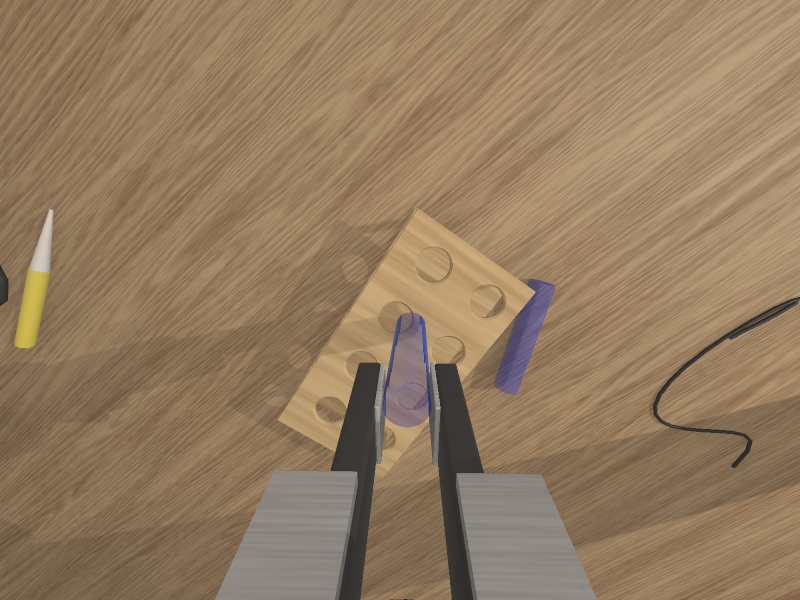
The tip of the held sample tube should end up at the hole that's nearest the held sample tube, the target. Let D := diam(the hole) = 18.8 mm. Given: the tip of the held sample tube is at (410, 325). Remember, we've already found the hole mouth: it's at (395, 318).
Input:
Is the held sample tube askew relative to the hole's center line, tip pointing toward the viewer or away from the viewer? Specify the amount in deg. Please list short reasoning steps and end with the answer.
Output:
Tip at (410, 325)
50 mm back along its center line: (408, 367)
If it were straight, that would be at (411, 367)
The difference has a component of 0.3 px toward the viewer
At about 2.18 px/mm, that's 0.3 / 2.18 = 0.1 mm
Its back end leans asin(0.1 / 50) = 0° that way
Final answer: 0°
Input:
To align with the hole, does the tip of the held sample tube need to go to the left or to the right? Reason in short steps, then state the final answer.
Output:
Tip at (410, 325), hole at (395, 318)
Gap along the axis ≈ 1.6 mm
Pushed straight in, it lands at (410, 324)
Its miss has a component of 15.4 px to the right
Scale that way ≈ 1.77 px/mm
Offset = 15.4 / 1.77 = 8.7 mm
Final answer: left
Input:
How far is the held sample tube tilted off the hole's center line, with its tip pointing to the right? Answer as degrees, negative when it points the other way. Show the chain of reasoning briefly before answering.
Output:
Tip at (410, 325)
50 mm back along its center line: (408, 367)
If it were straight, that would be at (411, 367)
The difference has a component of 3.3 px to the left
At about 2.41 px/mm, that's 3.3 / 2.41 = 1.4 mm
Its back end leans asin(1.4 / 50) = 2° that way, so its tip points to the right
Final answer: +2
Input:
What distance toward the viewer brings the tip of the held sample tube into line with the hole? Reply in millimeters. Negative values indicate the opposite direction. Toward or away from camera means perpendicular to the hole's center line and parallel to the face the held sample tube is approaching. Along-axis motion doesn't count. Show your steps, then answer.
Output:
Tip at (410, 325), hole at (395, 318)
Gap along the axis ≈ 1.6 mm
Pushed straight in, it lands at (410, 324)
Its miss has a component of 5.0 px away from the viewer
Scale that way ≈ 1.66 px/mm
Offset = 5.0 / 1.66 = 3.0 mm
Final answer: +3.0
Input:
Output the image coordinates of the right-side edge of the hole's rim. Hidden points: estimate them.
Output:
(412, 319)
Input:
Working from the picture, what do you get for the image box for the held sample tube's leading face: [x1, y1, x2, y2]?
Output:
[397, 312, 424, 337]
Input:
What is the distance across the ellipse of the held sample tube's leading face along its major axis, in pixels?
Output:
26 px
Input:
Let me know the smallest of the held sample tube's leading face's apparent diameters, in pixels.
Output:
25 px
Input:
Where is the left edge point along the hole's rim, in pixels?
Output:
(378, 318)
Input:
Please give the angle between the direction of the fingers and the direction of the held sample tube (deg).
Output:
5°
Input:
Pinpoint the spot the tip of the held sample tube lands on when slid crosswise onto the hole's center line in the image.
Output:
(395, 319)
